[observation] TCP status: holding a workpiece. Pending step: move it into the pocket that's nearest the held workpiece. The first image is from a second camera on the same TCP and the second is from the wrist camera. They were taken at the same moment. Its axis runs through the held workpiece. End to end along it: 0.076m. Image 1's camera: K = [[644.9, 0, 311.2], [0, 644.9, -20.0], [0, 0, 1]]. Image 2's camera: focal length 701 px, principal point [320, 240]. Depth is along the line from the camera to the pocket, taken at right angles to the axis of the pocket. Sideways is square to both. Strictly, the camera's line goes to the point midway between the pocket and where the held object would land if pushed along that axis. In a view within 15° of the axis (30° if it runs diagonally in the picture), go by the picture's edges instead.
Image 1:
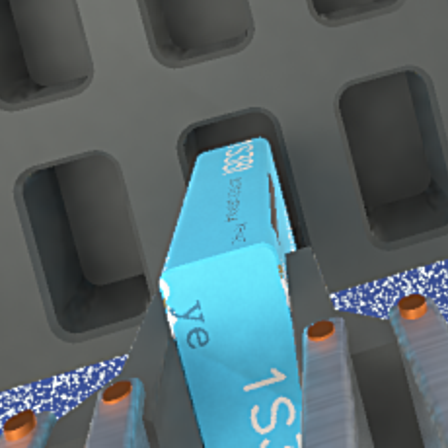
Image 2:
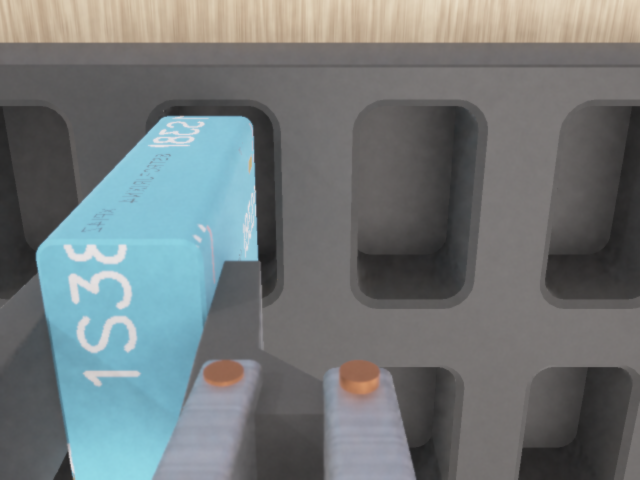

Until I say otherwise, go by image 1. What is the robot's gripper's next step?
Move the workpiece 2.4 mm toward the viewer. Then push it straight in.
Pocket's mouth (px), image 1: [245, 201]
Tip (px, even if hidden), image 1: [249, 217]
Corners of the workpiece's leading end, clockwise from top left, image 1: [197, 156], [265, 137], [301, 277], [234, 297]
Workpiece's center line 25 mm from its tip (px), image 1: [248, 253]
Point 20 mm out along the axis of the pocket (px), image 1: [244, 227]
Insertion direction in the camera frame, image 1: [-0.09, -0.02, 1.00]
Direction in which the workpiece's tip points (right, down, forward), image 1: [-0.09, -0.02, 1.00]
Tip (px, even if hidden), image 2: [210, 208]
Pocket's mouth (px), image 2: [217, 210]
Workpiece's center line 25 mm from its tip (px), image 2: [193, 248]
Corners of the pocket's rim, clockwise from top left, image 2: [151, 107], [272, 107], [277, 302], [168, 302]
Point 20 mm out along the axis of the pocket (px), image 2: [205, 240]
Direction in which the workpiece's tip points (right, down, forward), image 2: [0.00, -0.38, 0.93]
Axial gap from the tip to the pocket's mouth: 6.4 mm
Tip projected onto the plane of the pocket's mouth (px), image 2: [214, 200]
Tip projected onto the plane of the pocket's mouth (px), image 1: [249, 209]
